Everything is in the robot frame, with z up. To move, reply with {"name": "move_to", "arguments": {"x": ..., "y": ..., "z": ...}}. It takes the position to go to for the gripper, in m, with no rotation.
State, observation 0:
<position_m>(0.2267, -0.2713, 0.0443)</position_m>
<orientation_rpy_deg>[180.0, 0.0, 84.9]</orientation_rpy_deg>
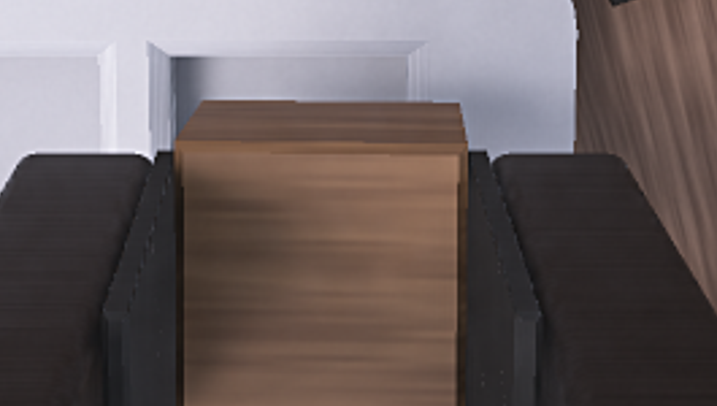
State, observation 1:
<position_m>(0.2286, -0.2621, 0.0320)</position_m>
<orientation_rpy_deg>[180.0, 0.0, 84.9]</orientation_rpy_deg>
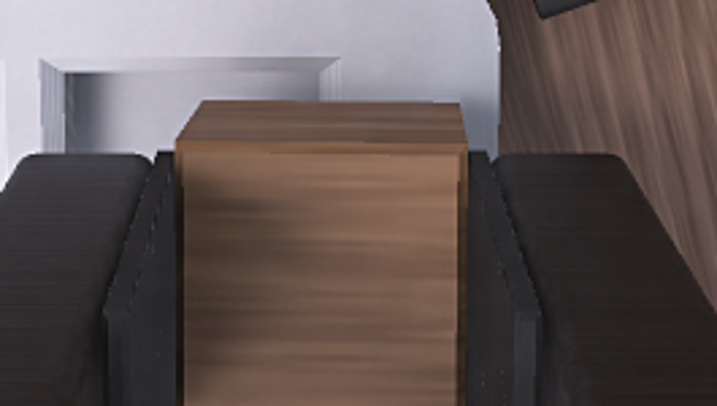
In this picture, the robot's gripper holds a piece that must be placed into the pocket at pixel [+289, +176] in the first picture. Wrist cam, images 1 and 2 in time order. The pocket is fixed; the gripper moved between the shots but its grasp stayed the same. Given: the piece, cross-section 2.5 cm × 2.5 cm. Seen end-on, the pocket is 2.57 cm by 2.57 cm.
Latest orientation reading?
[180.0, 0.0, 84.9]
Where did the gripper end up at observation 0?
(0.2267, -0.2713, 0.0443)
